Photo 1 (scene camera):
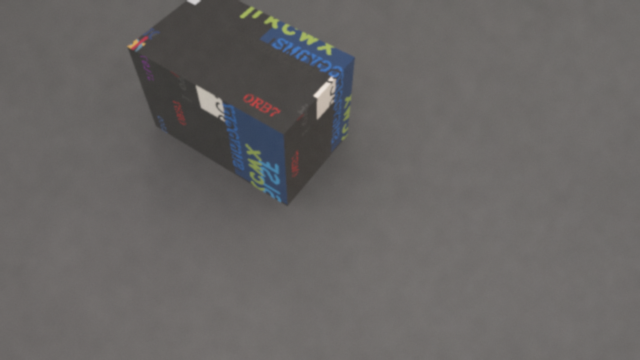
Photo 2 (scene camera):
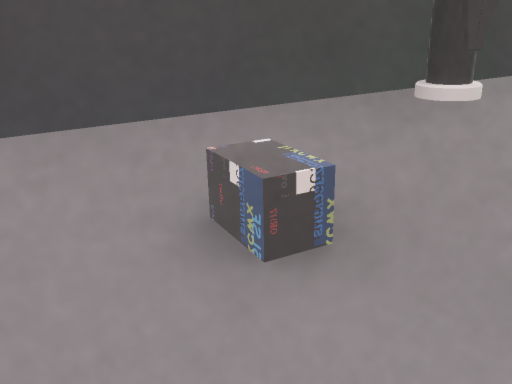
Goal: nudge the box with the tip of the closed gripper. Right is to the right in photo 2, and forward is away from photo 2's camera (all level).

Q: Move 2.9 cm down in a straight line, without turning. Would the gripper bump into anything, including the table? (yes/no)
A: no
